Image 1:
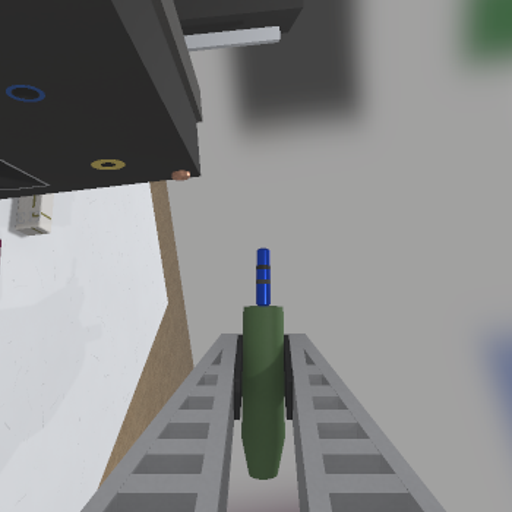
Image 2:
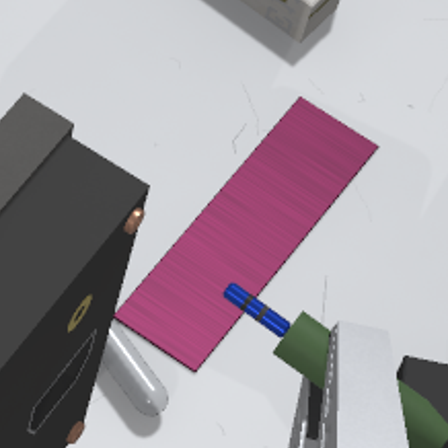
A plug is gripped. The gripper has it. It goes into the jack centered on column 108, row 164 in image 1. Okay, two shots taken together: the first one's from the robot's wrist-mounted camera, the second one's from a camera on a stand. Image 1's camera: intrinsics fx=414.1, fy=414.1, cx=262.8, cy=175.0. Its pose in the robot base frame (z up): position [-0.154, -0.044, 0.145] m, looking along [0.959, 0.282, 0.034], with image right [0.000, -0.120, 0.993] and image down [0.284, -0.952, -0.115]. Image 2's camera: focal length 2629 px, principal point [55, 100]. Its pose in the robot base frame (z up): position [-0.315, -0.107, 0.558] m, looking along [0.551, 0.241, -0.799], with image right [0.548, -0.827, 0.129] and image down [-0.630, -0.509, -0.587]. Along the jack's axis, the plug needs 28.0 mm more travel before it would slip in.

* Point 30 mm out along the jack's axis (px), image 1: [109, 276]
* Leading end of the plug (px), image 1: [263, 248]
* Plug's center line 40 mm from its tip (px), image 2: [401, 414]
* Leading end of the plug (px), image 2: [226, 288]
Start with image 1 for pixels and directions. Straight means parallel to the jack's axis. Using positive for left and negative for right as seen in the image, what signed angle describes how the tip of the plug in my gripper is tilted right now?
-7°
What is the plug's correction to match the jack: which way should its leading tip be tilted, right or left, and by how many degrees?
Left, 7 degrees
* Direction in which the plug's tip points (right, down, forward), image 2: [-0.80, -0.58, 0.14]
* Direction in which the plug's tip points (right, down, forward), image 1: [0.00, -0.96, 0.29]
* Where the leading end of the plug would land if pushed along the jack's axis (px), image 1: [251, 146]
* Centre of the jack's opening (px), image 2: [79, 313]
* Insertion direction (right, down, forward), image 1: [-0.12, -0.95, 0.28]
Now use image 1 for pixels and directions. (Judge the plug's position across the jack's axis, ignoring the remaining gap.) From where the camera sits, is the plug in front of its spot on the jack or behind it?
in front
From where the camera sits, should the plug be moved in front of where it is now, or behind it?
behind
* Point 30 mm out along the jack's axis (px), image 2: [203, 392]
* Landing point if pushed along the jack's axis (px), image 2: [102, 210]
